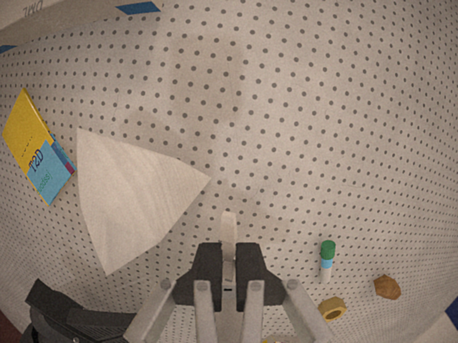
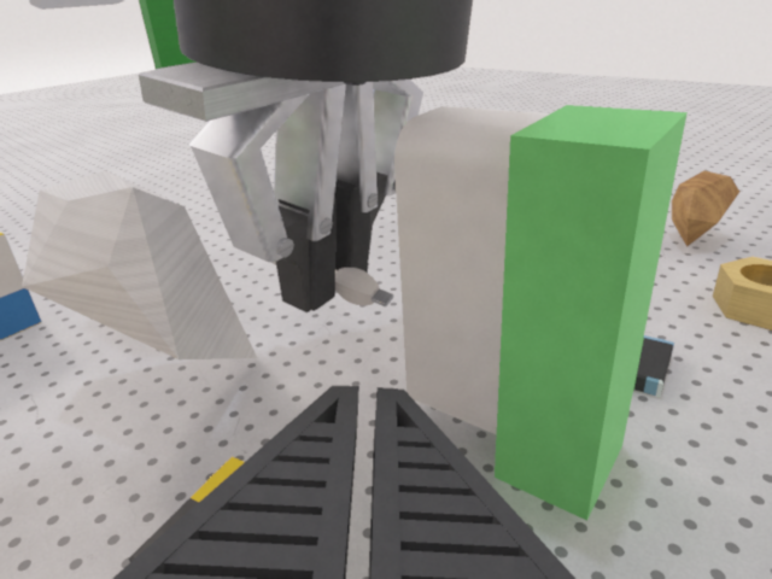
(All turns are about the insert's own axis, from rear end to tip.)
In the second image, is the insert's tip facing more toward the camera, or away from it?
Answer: Toward

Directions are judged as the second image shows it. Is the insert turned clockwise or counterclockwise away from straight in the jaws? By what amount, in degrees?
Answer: Counterclockwise, 18°

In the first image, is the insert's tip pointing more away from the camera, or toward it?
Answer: Away
